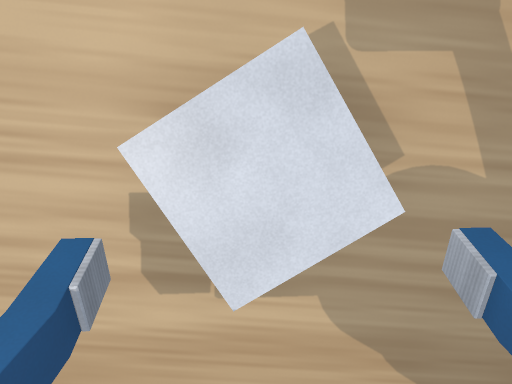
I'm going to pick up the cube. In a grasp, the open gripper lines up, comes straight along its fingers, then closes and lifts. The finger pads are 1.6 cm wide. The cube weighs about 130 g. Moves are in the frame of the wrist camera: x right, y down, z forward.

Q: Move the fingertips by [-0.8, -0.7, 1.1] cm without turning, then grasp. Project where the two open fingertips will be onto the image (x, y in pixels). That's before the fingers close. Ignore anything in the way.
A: [93, 232] and [405, 224]

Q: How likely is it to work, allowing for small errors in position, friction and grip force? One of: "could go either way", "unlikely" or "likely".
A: unlikely

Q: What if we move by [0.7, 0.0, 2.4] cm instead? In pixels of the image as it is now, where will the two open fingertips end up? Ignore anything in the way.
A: [149, 248] and [434, 240]
